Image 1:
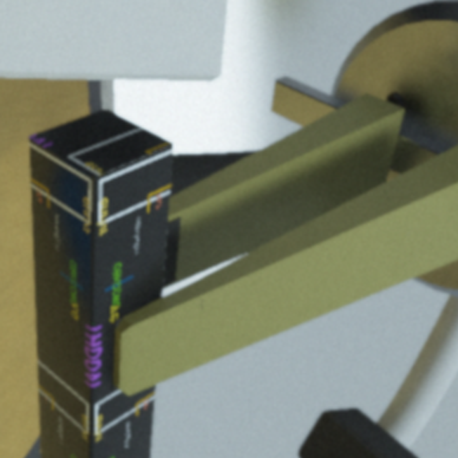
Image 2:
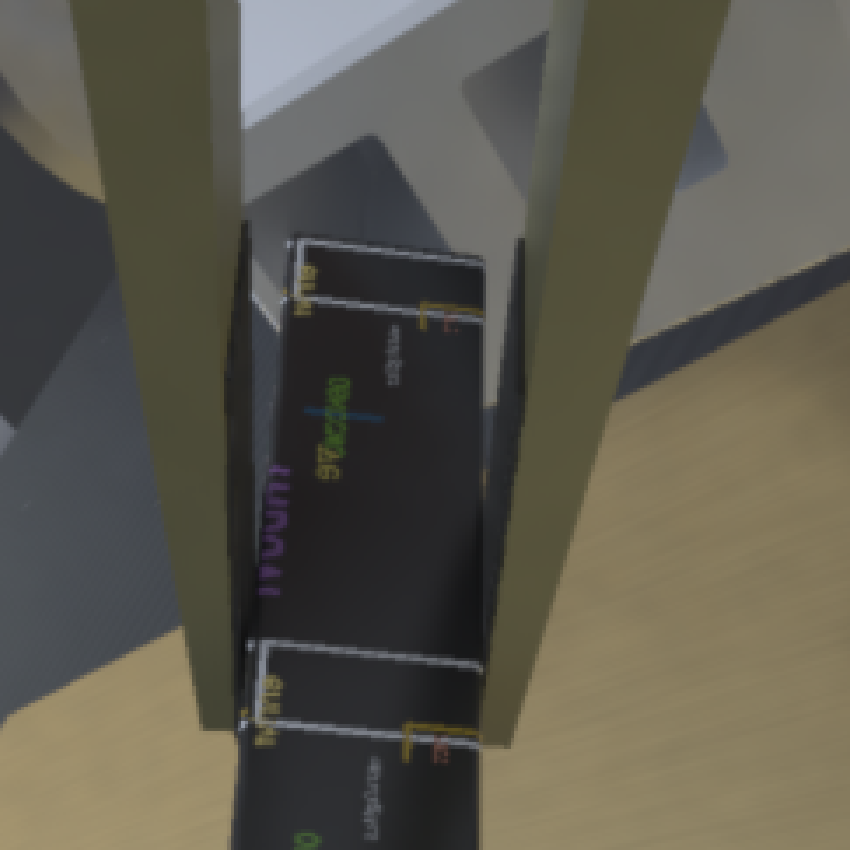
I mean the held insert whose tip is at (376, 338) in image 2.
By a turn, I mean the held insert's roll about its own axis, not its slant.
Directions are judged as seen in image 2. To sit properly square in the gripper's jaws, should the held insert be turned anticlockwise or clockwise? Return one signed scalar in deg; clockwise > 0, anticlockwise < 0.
-4
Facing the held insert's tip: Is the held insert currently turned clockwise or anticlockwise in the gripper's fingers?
anticlockwise
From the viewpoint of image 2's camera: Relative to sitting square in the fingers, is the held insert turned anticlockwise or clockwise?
clockwise
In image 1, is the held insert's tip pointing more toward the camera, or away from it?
toward
